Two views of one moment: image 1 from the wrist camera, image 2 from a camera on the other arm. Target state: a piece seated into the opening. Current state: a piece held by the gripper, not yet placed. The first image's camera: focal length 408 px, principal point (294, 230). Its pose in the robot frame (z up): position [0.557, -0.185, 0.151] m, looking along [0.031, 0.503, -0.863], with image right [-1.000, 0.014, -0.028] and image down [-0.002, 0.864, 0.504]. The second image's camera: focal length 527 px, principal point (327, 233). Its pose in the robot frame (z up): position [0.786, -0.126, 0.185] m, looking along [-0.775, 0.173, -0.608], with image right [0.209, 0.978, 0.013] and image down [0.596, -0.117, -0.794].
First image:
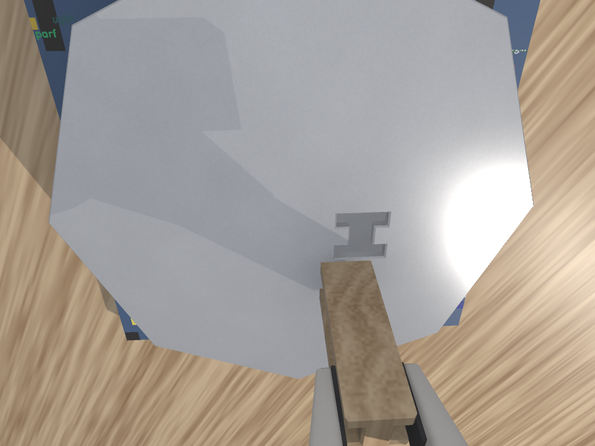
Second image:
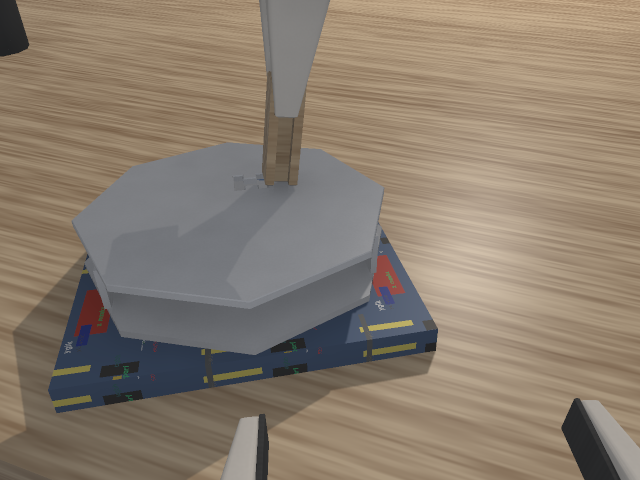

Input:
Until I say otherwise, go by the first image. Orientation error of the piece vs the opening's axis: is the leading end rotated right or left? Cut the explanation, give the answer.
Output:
Right
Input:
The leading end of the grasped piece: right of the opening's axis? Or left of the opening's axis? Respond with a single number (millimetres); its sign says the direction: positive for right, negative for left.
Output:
-9.8
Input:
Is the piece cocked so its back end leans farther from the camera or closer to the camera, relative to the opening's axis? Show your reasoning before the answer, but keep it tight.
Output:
Leading end at (343, 278)
50 mm back along its center line: (373, 417)
If it were straight, that would be at (375, 403)
The difference has a component of 15.0 px farther from the camera
At about 2.58 px/mm, that's 15.0 / 2.58 = 5.8 mm
Its back end leans asin(5.8 / 50) = 7° that way, so its leading end points closer to the camera
Answer: Farther
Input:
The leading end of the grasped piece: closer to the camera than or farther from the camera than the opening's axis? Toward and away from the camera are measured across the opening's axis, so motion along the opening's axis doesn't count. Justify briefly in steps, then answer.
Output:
The first image: leading end at (343, 278), opening at (361, 236)
The second image: leading end at (279, 178), opening at (250, 181)
Let g be the gap along the axis, d the offset away from the first image's camera, and s the offset to the right in the first image
s ≈ -9.8 mm
In the first image it looks 11.5 mm out along the axis: 0.55 g + 0.83 d + 0.05 s = 11.5
In the second image it looks 0.2 mm out along the axis: 0.89 g + 0.16 d + 0.43 s = 0.2
Solving: g = 2.7 mm, d = 12.7 mm
Answer: Farther
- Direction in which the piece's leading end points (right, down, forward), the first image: [-0.05, -0.60, 0.80]
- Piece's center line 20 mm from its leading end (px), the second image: (281, 143)
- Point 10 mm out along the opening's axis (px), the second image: (248, 164)
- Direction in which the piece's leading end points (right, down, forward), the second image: [-0.12, 0.85, 0.52]
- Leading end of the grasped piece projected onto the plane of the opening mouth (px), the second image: (279, 183)
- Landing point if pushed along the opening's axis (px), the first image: (342, 273)
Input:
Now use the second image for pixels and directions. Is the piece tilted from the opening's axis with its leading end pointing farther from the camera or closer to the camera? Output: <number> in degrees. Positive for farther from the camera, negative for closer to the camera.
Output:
-1
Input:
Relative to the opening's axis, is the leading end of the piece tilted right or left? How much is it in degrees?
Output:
7° left
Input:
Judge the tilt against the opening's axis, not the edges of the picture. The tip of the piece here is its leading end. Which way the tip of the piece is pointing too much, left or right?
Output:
It points too much to the left.
